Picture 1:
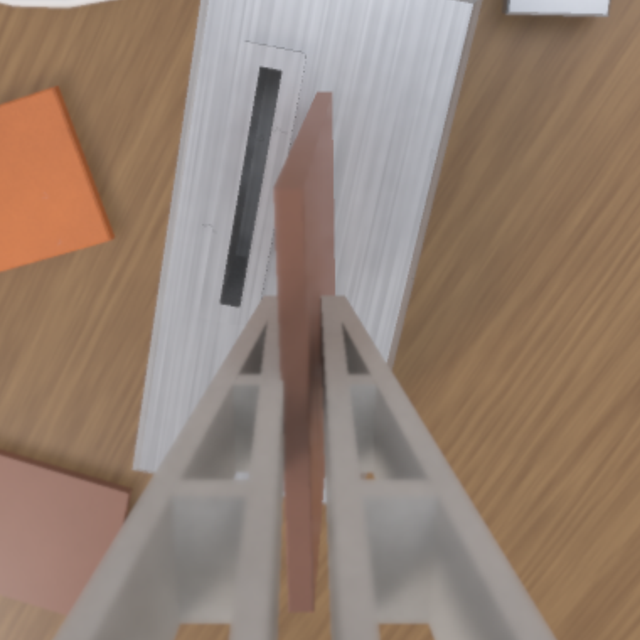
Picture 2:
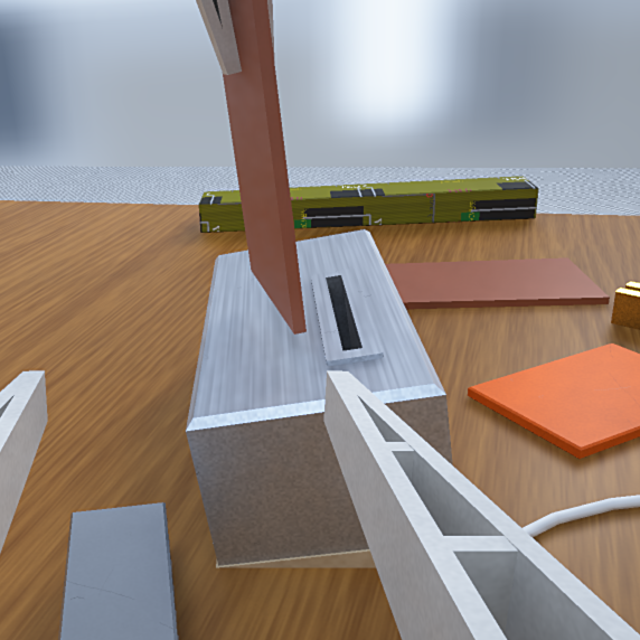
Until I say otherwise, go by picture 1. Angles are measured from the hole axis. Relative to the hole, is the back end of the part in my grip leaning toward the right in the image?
No

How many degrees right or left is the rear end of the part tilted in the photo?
2° left.

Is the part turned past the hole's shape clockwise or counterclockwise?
counterclockwise

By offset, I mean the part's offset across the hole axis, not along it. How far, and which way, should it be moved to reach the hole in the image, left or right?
16.9 mm left

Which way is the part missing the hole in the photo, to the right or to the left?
It's missing it to the right.

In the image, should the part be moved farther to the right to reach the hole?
No

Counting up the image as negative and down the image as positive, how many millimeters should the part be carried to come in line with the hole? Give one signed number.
-3.8 mm
